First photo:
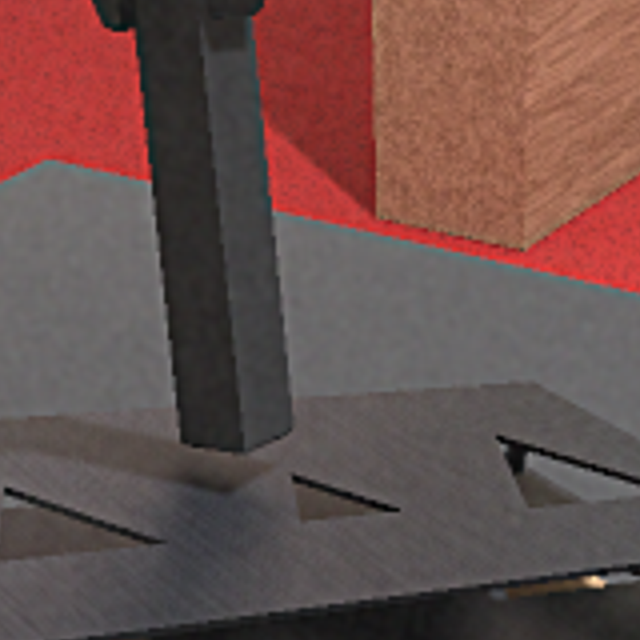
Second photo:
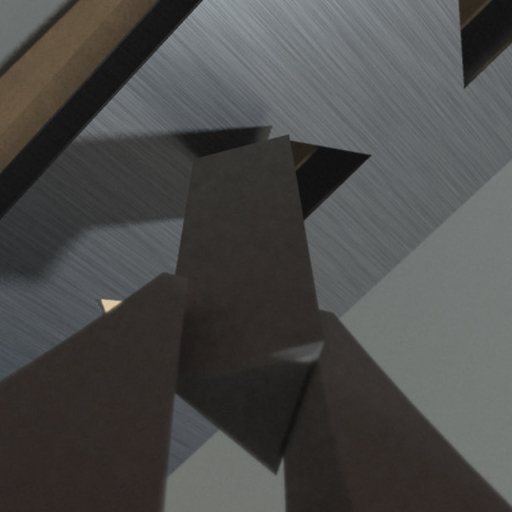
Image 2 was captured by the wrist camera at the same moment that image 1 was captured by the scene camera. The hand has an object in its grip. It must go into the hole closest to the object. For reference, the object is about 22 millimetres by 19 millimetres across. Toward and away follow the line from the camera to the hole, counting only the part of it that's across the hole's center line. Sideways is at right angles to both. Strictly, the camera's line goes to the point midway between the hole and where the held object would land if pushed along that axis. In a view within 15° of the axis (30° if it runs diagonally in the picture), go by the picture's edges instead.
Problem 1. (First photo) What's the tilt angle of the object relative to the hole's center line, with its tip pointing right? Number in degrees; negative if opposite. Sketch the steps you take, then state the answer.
Tip at (240, 445)
50 mm back along its center line: (211, 178)
If it were straight, that would be at (282, 187)
The difference has a component of 73.3 px left
At about 5.5 px/mm, that's 73.3 / 5.5 = 13.3 mm
Its rear end leans asin(13.3 / 50) = 15° that way, so its tip points right
Answer: 15
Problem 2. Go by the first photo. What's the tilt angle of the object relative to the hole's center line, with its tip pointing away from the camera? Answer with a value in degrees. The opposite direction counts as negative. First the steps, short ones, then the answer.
If it were straight, the object would be seen about 70° from end-on
It's seen about 80° from end-on
Its rear end leans 80 - 70 = 10° farther from the camera, so its tip points closer to the camera
Answer: -10
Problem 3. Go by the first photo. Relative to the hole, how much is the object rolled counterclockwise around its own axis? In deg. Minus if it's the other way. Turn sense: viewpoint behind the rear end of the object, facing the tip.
31
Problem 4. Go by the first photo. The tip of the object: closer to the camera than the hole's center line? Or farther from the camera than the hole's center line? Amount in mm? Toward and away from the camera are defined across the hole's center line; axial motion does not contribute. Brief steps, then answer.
The first photo: tip at (240, 445), hole at (331, 501)
The second photo: tip at (248, 171), hole at (318, 173)
Let g be the gap along the axis, d the offset away from the first photo's camera, and s the offset to the right in the first photo
s ≈ -18.6 mm
In the first photo it looks 7.3 mm out along the axis: 0.93 g + 0.36 d + 0.01 s = 7.3
In the second photo it looks -10.5 mm out along the axis: 0.56 g - 0.71 d + 0.44 s = -10.5
Solving: g = 5.2 mm, d = 7.4 mm
Answer: 7.4 mm farther
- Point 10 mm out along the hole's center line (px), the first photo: (341, 451)
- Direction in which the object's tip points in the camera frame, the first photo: [0.11, 0.97, 0.22]
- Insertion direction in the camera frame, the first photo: [-0.14, 0.91, 0.39]
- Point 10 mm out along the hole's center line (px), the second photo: (333, 192)
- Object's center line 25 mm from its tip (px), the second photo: (249, 211)
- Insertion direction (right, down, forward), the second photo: [-0.28, -0.55, 0.79]
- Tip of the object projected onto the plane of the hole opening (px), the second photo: (242, 162)
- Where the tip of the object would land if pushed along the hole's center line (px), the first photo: (236, 470)
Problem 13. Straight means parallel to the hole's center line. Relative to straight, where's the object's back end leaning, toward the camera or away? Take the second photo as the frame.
It's leaning toward the camera.
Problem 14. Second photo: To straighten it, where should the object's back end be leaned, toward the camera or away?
It should be leaned away from the camera.
